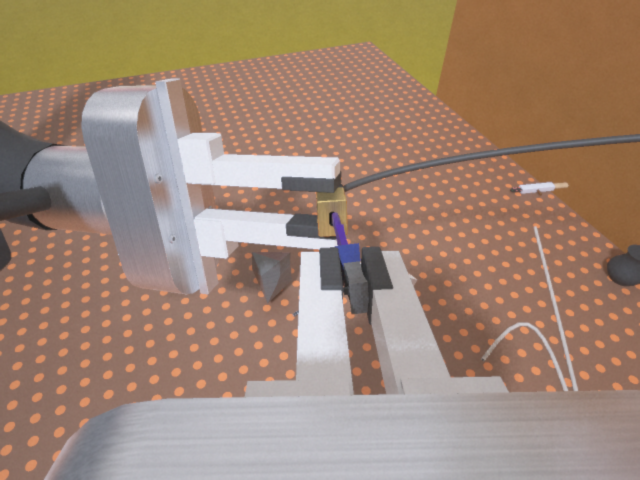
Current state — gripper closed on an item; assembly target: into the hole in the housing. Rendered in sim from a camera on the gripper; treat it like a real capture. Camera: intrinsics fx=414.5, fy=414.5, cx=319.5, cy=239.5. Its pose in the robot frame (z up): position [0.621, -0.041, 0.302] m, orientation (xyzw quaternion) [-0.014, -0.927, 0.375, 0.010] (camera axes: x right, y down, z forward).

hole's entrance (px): (332, 218)
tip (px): (335, 219)
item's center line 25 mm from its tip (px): (342, 242)
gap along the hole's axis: 0.2 mm
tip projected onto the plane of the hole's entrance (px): (335, 219)
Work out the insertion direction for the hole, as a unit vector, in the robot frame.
[0.00, -0.94, -0.34]
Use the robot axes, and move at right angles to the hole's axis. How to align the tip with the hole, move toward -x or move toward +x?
+x
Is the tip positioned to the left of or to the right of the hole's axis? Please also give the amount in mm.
1.3 mm right
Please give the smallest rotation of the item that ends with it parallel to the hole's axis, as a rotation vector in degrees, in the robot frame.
[0, 1, -3]
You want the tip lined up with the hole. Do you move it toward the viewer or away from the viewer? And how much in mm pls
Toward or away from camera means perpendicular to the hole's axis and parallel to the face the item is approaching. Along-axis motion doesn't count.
0.3 mm toward
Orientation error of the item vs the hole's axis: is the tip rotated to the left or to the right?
left
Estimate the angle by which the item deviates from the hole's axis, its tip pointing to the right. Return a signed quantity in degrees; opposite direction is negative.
-2.8
